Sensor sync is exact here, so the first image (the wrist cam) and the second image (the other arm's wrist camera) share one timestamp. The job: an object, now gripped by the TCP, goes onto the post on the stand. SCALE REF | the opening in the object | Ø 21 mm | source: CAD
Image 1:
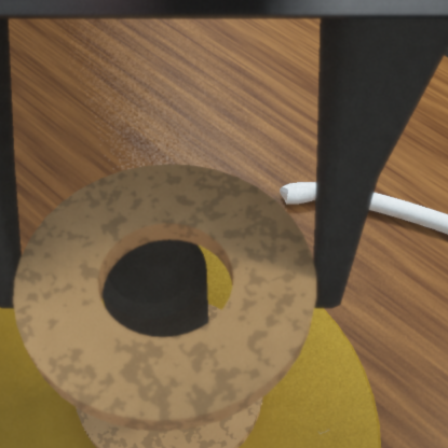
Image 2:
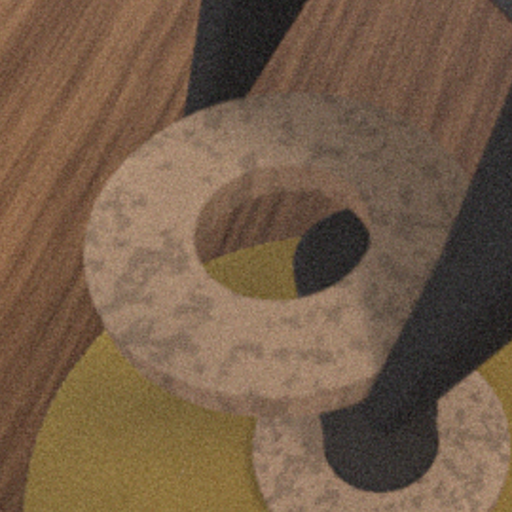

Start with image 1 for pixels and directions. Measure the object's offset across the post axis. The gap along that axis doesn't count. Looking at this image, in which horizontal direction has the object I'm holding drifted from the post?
To the right.
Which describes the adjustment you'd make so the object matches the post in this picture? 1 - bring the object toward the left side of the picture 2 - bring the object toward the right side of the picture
1
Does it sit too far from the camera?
No.
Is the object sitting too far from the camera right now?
No
